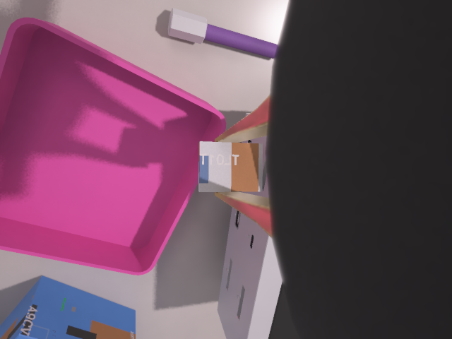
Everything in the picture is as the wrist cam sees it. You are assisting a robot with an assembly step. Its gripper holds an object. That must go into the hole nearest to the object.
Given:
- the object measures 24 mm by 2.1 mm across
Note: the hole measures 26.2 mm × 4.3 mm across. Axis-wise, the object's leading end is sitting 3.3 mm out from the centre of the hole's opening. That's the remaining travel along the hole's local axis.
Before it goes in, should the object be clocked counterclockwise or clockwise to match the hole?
clockwise
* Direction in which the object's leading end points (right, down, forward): [0.97, 0.01, 0.25]
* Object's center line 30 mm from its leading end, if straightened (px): [203, 167]
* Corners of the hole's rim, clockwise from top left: [268, 140], [272, 143], [263, 190], [260, 187]
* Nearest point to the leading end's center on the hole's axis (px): [260, 166]
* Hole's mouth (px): [265, 166]
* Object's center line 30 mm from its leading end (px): [203, 166]
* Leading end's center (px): [261, 167]
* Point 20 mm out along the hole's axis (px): [229, 165]
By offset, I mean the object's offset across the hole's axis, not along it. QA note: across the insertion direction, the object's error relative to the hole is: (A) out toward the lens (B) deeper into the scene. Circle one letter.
A
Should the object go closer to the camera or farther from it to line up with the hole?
Farther
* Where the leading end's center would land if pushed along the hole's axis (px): [267, 167]
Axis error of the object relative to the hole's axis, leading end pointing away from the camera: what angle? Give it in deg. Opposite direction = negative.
-3.7
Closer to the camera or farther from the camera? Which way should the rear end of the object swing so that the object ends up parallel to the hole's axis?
Closer
